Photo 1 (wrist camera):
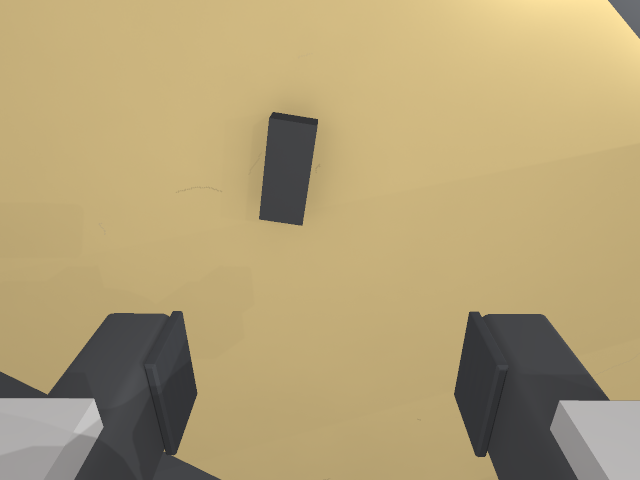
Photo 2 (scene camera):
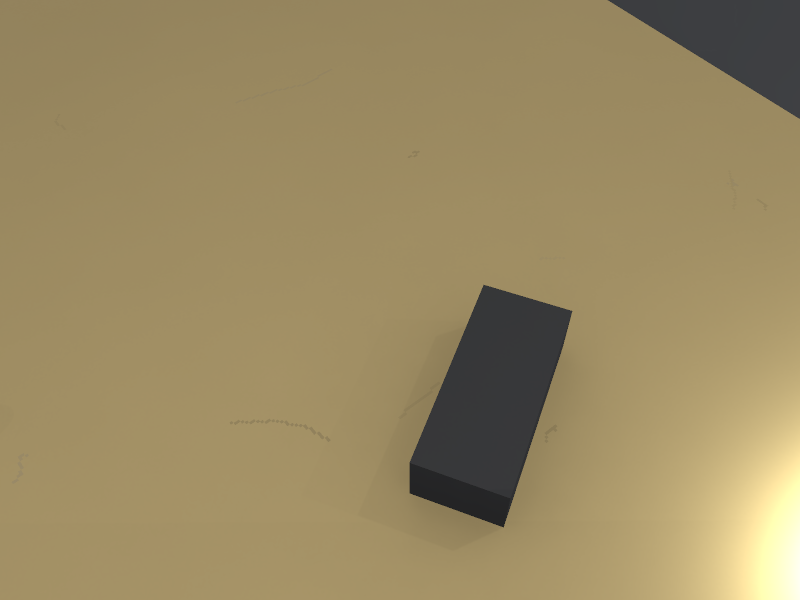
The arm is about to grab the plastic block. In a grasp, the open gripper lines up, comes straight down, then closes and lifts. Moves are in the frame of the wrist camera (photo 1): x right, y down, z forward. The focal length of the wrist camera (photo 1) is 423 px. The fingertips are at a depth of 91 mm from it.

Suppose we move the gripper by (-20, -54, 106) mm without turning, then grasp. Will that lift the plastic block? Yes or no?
Yes

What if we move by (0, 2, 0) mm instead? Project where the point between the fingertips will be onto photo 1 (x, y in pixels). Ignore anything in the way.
(325, 361)

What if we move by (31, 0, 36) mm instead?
(427, 322)
